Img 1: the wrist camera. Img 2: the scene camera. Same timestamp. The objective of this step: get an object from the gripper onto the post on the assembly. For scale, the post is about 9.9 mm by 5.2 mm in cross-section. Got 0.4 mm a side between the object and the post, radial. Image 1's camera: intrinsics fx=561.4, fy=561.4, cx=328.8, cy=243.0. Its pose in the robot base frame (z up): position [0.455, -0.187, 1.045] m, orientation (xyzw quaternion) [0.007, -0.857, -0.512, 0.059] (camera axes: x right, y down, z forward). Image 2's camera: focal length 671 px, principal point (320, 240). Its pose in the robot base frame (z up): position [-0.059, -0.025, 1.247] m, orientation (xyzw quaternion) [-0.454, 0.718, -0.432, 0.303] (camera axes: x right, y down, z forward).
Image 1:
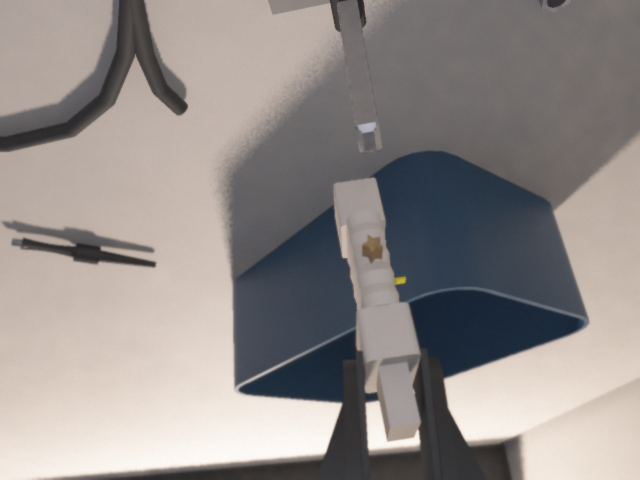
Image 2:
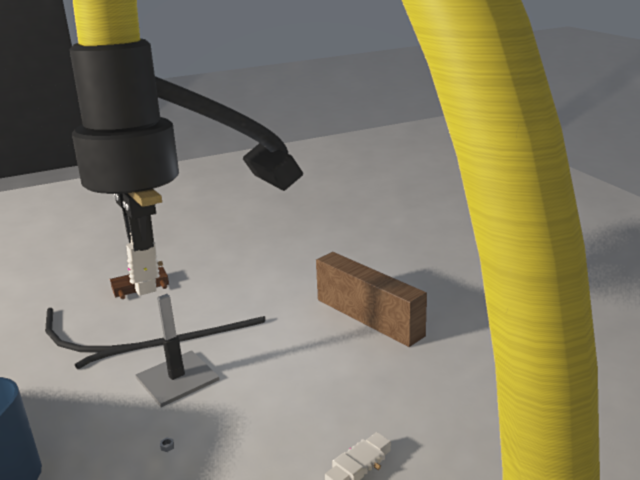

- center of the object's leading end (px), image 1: (354, 198)
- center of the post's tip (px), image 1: (369, 142)
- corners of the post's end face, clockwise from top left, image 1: (359, 132), (376, 129), (379, 151), (363, 154)
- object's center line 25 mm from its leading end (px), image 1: (373, 292)
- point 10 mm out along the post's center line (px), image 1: (375, 179)
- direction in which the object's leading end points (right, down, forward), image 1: [-0.14, -0.85, 0.51]
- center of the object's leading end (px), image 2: (146, 290)
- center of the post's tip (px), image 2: (163, 295)
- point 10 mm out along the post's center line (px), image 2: (161, 285)
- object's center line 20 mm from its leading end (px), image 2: (143, 269)
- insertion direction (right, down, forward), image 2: [0.04, 0.90, 0.44]
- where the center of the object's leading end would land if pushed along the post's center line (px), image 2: (147, 297)
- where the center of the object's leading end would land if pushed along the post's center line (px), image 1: (351, 175)

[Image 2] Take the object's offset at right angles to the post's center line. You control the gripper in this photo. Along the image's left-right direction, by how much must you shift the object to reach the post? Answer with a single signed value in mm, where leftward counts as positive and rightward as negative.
-12.7 mm

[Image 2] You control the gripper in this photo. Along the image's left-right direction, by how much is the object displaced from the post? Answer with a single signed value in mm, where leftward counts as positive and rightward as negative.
+12.7 mm

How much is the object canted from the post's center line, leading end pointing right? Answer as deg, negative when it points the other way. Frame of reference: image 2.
-3

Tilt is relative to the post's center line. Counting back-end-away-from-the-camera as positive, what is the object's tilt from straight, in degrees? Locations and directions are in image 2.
-2 degrees

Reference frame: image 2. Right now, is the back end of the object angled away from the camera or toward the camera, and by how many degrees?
Toward the camera, 2 degrees

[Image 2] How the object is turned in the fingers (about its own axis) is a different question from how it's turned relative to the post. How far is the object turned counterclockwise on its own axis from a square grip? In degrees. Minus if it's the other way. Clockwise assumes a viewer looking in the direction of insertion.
0

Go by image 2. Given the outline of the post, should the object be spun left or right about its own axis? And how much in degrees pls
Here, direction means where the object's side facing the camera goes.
7° right

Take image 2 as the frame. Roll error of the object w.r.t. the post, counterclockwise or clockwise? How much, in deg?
7° clockwise
